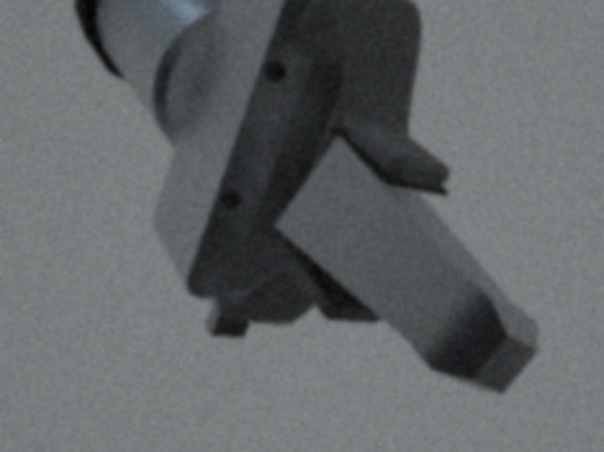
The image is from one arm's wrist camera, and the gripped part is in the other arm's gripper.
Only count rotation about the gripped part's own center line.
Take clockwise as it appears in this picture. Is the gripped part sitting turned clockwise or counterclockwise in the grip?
Clockwise

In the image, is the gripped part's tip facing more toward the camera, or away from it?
Toward
